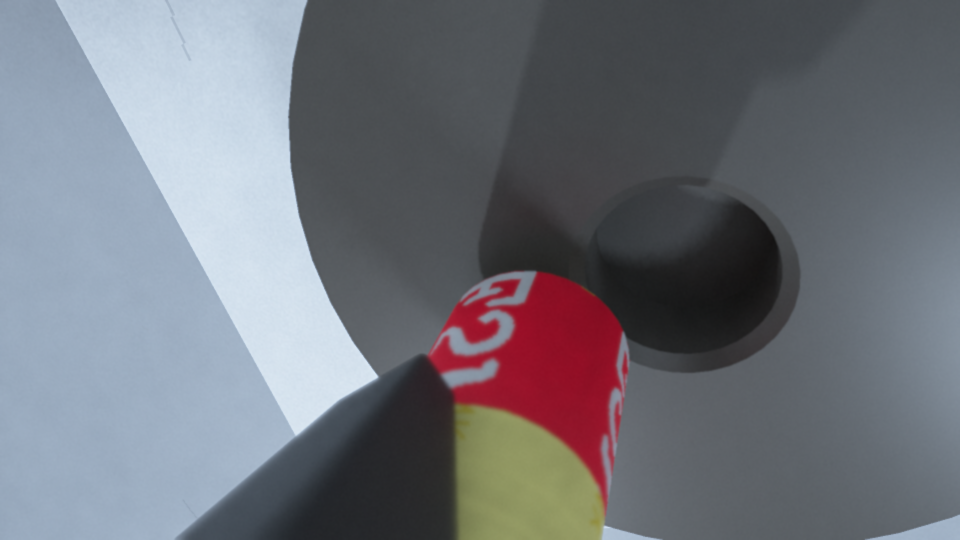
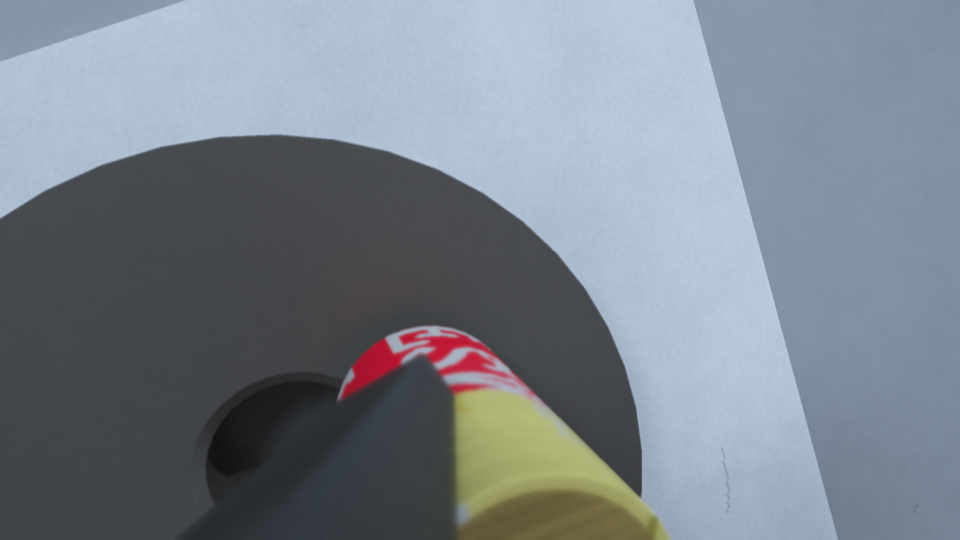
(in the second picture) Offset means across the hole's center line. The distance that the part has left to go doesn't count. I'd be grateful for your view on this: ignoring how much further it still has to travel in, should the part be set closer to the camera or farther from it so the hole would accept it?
farther
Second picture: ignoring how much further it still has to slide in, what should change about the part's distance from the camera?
make it farther
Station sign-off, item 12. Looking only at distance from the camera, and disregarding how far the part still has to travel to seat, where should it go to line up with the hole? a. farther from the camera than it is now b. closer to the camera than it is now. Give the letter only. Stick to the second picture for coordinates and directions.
a
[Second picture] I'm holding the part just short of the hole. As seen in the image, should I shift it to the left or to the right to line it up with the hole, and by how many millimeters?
To the left, 20.0 mm
